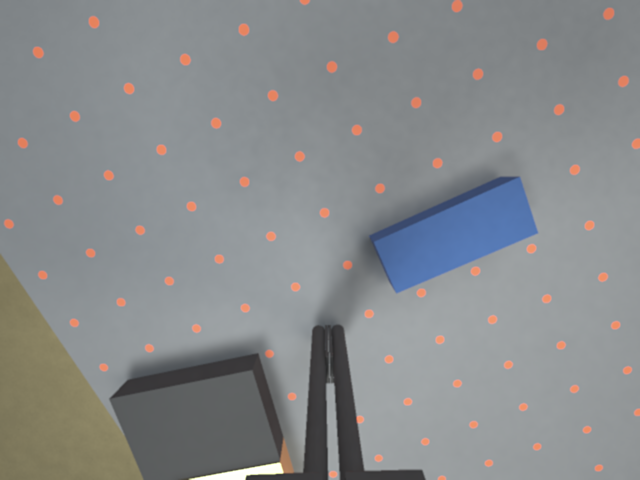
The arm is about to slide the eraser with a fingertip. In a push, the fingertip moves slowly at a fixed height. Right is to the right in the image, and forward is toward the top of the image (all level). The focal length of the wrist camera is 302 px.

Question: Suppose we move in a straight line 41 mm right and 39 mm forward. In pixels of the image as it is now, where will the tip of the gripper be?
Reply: (432, 244)

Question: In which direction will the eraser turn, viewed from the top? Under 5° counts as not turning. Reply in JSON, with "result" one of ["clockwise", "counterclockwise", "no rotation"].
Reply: {"result": "no rotation"}

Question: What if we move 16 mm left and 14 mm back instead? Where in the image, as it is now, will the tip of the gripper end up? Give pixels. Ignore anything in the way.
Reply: (289, 365)
